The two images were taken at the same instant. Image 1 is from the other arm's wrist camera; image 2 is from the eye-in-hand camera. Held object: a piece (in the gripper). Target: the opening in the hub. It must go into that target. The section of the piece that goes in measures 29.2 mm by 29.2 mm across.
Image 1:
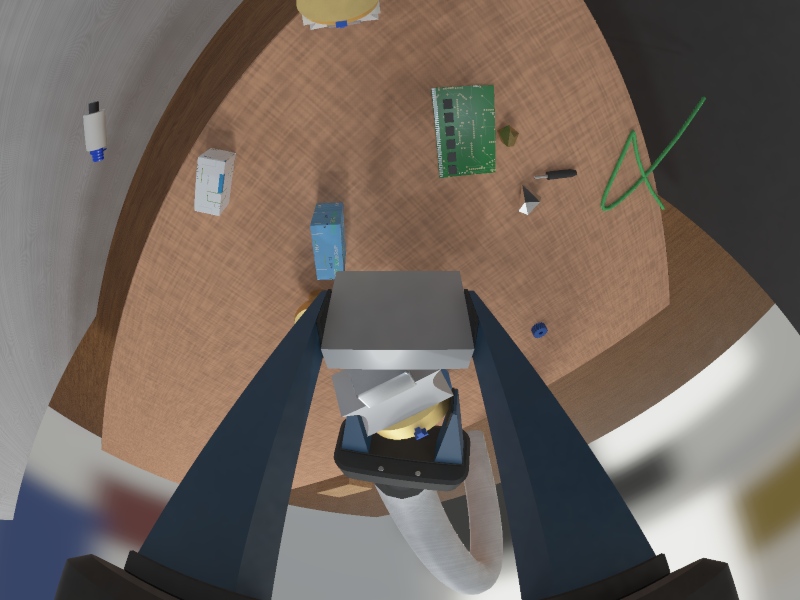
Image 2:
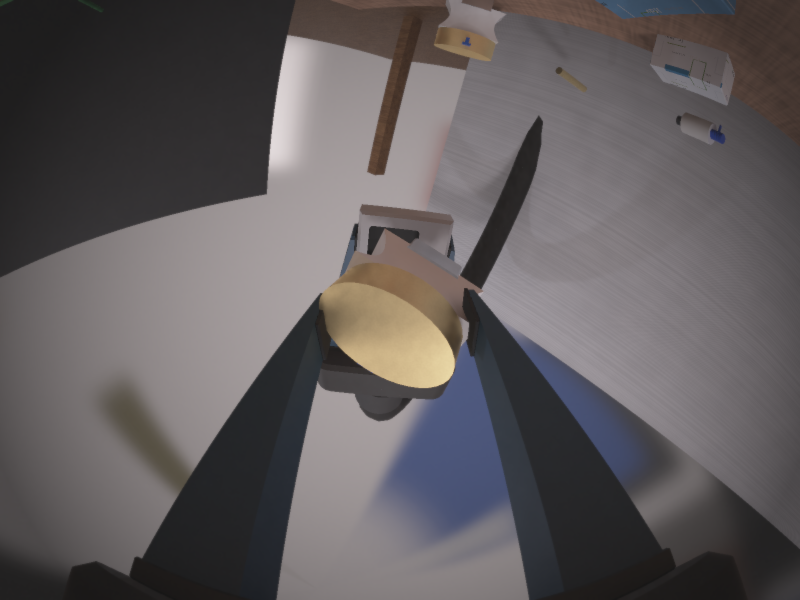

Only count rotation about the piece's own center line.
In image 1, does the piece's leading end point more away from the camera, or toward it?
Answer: toward
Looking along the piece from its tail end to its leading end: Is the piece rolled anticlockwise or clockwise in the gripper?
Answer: clockwise
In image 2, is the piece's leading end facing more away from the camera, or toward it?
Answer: away
